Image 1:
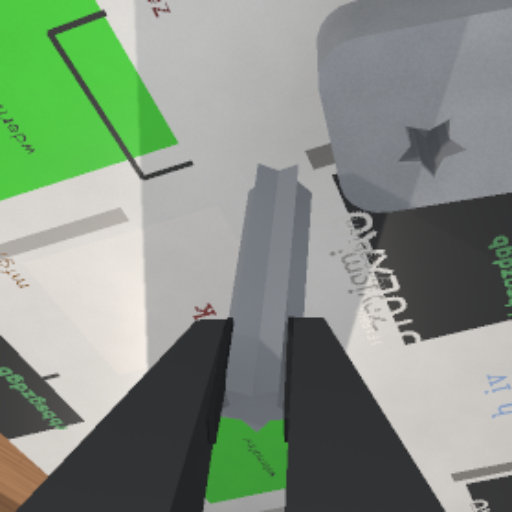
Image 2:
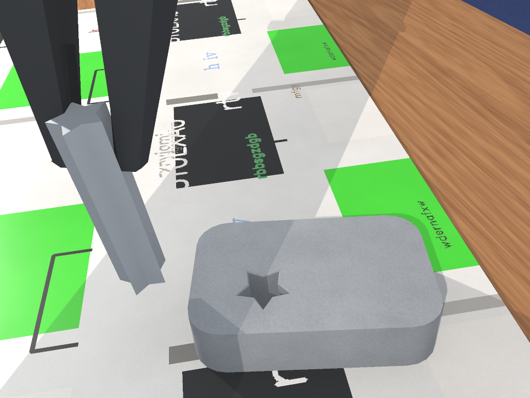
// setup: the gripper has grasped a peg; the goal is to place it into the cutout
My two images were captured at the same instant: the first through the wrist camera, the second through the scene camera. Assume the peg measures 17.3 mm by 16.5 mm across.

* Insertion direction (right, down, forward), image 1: [-0.01, -0.63, 0.77]
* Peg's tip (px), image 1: (279, 184)
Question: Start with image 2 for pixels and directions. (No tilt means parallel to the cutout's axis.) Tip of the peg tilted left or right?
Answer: Right
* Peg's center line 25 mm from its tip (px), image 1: (271, 253)
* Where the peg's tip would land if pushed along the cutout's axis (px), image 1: (280, 168)
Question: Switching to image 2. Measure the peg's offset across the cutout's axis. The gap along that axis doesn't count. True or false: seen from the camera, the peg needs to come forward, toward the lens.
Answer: True
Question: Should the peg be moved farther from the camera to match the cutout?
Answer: No
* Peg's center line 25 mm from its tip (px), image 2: (124, 225)
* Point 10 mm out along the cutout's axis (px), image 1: (436, 169)
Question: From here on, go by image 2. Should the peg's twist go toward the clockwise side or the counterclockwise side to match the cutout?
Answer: counterclockwise
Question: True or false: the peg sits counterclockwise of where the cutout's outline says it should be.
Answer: False.
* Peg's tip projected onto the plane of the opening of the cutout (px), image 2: (149, 288)
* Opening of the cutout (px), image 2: (263, 287)
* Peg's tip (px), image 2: (145, 275)
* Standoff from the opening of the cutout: 7.1 mm
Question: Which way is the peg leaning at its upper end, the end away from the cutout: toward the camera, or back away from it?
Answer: Toward the camera
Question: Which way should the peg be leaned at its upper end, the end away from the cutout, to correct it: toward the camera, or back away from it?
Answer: Back away from it
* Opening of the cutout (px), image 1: (431, 147)
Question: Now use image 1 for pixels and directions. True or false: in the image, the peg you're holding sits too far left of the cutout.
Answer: True
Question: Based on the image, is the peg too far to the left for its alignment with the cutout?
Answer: Yes
